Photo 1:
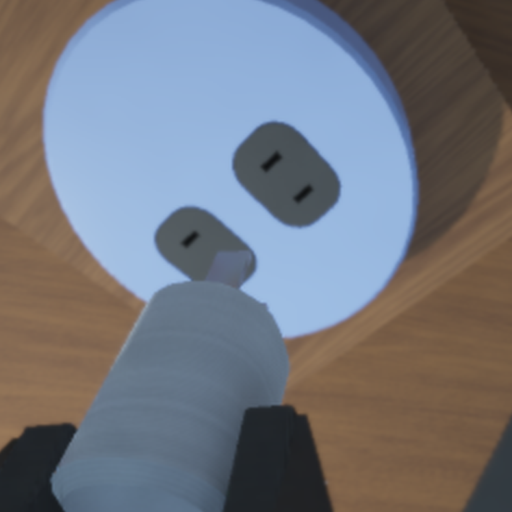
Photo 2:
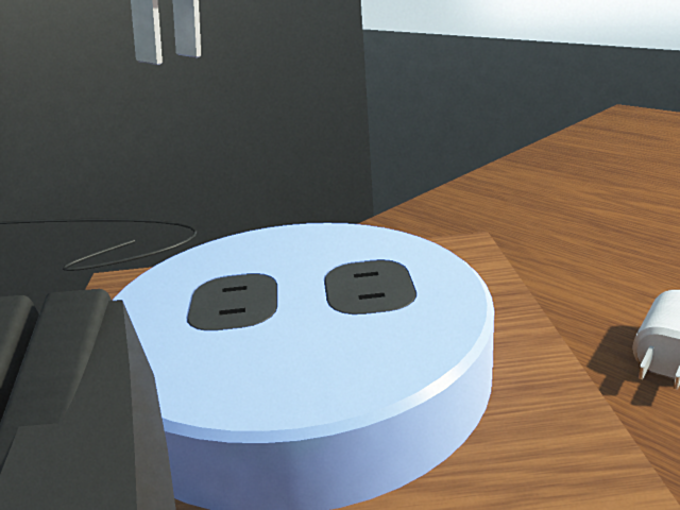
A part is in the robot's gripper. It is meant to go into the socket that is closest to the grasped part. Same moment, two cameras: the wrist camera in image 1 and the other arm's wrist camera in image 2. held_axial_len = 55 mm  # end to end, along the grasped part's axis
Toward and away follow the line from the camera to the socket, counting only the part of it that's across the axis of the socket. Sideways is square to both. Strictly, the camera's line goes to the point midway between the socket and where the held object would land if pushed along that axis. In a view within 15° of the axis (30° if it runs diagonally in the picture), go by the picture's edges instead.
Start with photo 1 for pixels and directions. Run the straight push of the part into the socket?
Not yet. Tilt the part's back end 3° right and 6° closer to the camera, pivoting on its tip. Roll it 35° counterclockwise, as seen from its back end. Shift the part 3.6 mm right and 6.8 mm farther from the camera. Then push it straight in.
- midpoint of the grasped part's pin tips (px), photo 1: [244, 280]
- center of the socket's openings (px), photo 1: [287, 178]
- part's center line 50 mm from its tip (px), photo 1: [161, 500]
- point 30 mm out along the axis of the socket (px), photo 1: [276, 226]
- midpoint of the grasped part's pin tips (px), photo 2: [169, 59]
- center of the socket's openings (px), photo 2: [233, 299]
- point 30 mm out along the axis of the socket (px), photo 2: [216, 200]
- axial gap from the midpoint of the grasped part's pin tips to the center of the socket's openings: 67.2 mm
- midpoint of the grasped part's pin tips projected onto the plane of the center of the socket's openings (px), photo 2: [216, 313]
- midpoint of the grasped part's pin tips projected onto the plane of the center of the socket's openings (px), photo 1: [281, 152]
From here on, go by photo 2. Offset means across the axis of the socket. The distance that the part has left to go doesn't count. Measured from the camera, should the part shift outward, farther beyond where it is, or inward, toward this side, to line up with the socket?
Outward
